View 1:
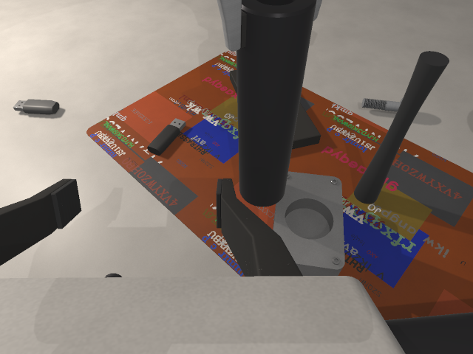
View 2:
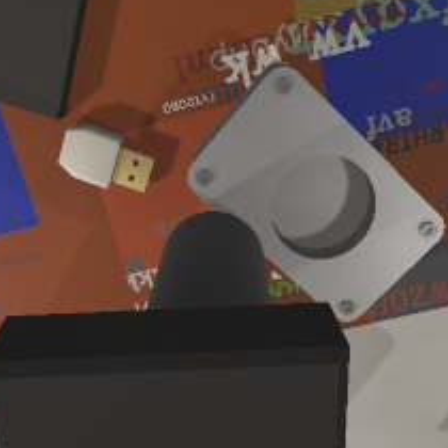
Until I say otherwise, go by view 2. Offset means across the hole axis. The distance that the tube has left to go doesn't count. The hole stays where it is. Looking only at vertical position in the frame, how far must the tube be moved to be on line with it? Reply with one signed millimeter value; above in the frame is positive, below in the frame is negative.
+15.6 mm
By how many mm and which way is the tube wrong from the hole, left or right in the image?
34.5 mm left
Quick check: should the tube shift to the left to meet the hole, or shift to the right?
It should shift to the right.
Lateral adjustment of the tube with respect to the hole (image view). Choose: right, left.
Right
